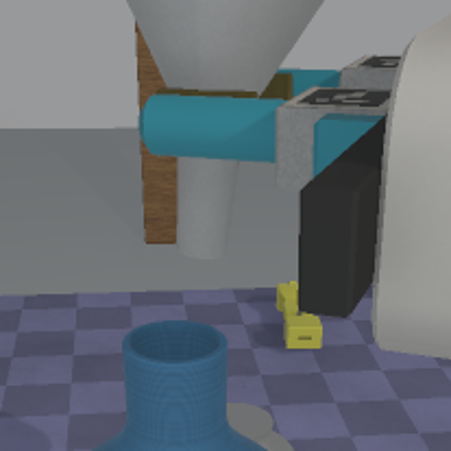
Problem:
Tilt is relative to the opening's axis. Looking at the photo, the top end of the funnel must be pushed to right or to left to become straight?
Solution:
left
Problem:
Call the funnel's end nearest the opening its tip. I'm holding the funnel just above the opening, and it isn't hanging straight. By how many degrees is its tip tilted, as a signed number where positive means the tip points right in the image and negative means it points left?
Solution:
-4.3°
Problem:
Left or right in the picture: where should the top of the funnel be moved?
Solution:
Left
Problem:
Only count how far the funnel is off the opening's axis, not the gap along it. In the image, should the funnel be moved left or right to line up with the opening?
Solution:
Left
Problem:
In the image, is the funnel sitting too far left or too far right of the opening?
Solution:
Right
